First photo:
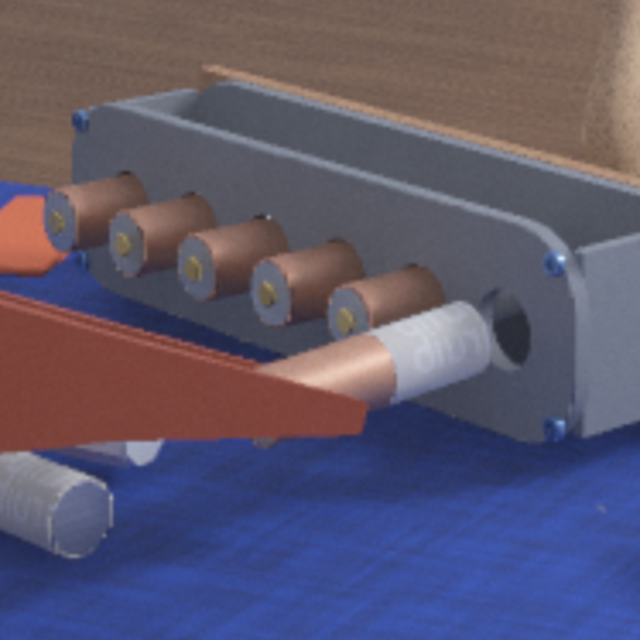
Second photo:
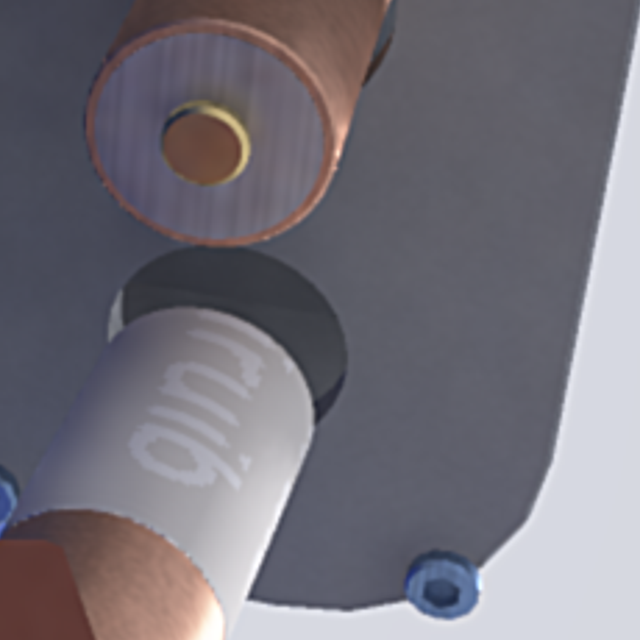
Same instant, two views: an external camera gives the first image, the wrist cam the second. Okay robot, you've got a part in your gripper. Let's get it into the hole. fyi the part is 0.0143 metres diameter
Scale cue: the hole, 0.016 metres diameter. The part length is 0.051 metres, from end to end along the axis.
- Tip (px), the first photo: (468, 337)
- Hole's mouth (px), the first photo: (503, 329)
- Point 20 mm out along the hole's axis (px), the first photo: (423, 351)
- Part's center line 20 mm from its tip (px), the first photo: (386, 365)
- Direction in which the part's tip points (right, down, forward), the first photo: [0.71, -0.13, 0.69]
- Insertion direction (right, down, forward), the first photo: [0.70, -0.07, 0.71]
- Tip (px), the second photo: (203, 402)
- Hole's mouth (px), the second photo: (226, 349)
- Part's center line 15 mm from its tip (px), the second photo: (139, 532)
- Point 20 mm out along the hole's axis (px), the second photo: (164, 520)
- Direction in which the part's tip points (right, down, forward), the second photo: [0.38, -0.48, 0.79]
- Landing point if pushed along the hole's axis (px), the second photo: (227, 336)
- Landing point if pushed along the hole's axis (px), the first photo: (500, 328)
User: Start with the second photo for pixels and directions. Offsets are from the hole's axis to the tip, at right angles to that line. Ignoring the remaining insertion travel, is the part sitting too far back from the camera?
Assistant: No.
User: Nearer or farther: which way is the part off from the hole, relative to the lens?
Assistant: Nearer
